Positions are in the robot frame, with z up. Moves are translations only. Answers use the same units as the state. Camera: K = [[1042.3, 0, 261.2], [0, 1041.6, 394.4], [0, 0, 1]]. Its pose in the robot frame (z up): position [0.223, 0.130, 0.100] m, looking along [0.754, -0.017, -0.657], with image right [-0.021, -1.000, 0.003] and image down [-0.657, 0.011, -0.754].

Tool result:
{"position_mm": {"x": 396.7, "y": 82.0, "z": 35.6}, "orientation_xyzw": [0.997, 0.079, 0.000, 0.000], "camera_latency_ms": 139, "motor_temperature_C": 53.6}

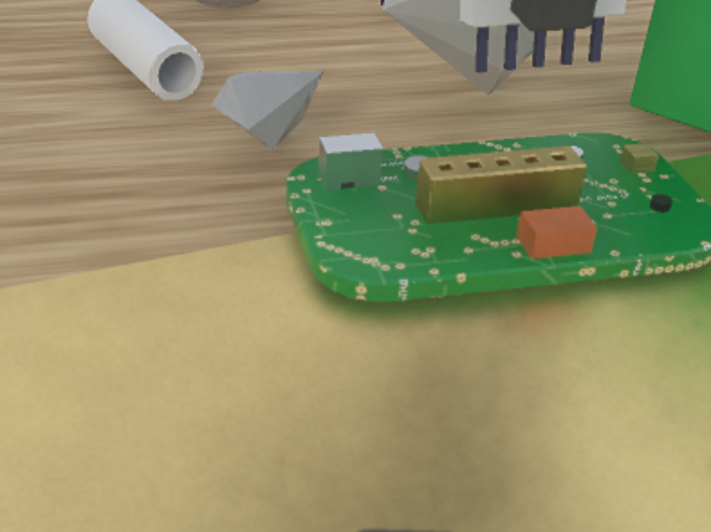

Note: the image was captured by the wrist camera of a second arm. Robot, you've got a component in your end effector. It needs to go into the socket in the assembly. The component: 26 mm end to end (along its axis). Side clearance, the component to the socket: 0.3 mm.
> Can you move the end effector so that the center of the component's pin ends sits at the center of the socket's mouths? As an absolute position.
{"x": 386.2, "y": 88.0, "z": 23.4}
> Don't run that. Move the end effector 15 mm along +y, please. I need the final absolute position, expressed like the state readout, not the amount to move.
{"x": 396.7, "y": 97.0, "z": 35.6}
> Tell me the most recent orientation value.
[0.997, 0.079, 0.000, 0.000]
